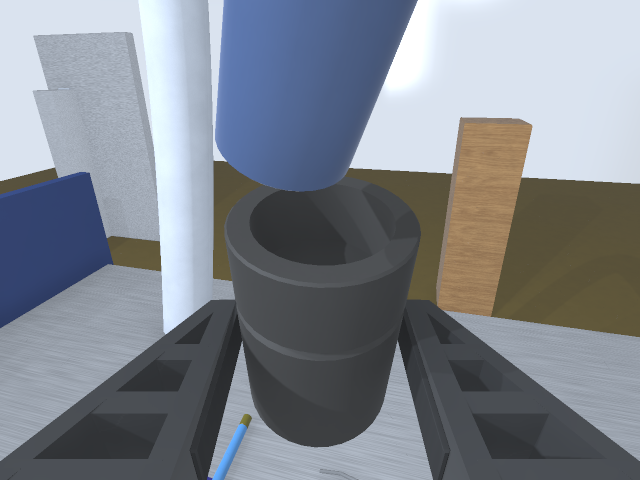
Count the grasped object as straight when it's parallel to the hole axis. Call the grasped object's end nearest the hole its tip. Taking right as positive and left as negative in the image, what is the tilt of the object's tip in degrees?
-14°
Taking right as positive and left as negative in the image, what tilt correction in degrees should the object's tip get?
14°
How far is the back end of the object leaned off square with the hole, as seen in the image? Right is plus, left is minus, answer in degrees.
14°
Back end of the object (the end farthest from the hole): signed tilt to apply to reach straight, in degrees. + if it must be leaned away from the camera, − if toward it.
12°
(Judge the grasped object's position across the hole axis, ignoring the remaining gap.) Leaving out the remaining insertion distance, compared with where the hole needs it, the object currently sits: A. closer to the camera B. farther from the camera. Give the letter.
A
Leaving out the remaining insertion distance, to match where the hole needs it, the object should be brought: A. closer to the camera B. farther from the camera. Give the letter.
B
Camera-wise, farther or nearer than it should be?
Nearer
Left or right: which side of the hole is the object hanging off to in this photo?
left
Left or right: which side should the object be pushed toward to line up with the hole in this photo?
right
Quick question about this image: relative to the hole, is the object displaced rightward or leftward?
It's displaced leftward.
